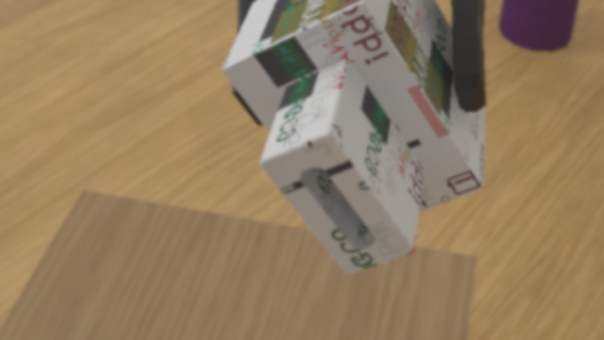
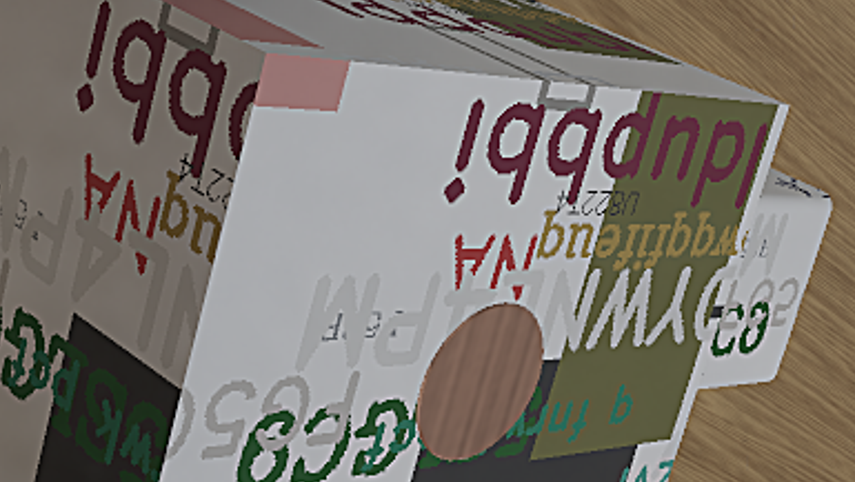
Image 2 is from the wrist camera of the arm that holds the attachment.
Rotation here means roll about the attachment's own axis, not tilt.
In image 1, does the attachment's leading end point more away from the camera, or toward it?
Toward
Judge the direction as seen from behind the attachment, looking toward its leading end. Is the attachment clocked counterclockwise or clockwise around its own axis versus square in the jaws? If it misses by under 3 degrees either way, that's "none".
Clockwise
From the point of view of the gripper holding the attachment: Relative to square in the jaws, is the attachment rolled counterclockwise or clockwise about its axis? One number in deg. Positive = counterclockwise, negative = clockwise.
-21
